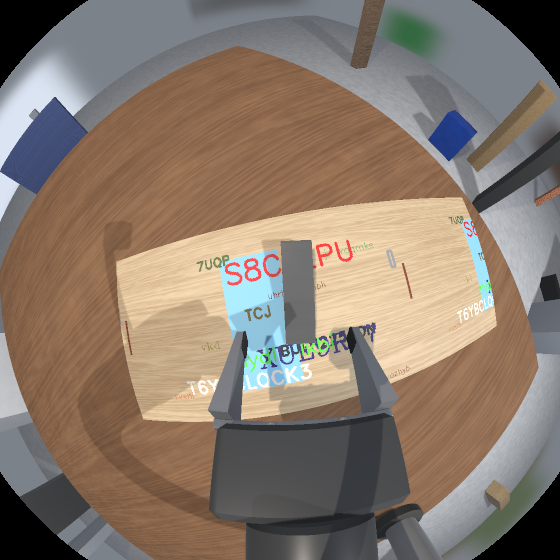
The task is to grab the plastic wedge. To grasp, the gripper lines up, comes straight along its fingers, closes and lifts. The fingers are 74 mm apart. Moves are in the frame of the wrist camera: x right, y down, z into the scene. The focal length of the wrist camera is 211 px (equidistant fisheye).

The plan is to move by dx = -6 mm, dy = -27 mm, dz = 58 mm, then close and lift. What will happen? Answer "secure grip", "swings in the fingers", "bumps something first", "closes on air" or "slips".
secure grip

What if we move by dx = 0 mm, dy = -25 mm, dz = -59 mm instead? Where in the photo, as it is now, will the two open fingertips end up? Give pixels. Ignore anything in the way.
(225, 317) and (388, 310)

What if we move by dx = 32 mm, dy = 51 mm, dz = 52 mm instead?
(288, 371) and (358, 365)

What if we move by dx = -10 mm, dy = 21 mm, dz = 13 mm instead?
(237, 356) and (329, 353)

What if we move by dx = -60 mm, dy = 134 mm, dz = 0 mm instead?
(196, 454) and (269, 462)

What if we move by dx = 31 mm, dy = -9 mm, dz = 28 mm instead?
(288, 318) and (370, 313)
